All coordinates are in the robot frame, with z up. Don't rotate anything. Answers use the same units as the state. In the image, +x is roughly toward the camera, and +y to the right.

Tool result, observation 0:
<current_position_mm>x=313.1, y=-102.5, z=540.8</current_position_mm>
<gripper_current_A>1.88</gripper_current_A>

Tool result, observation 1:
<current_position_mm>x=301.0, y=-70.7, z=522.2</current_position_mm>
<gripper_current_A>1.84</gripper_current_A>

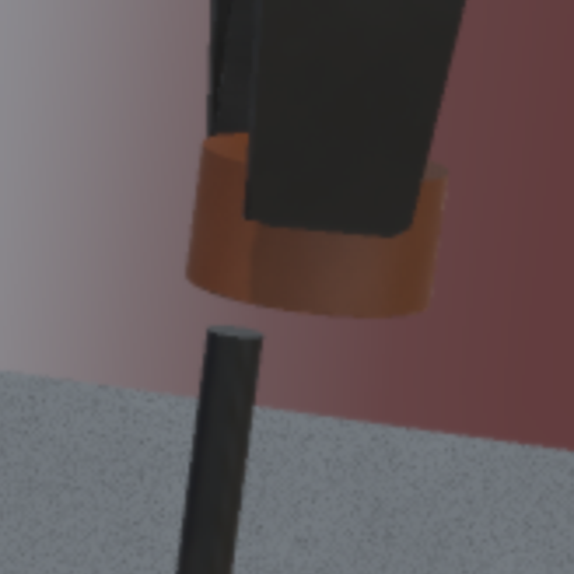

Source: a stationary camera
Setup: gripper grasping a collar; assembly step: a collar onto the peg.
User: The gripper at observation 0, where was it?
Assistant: x=313.1, y=-102.5, z=540.8

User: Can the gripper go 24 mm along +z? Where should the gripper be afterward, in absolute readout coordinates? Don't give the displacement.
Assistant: x=301.0, y=-70.7, z=546.2
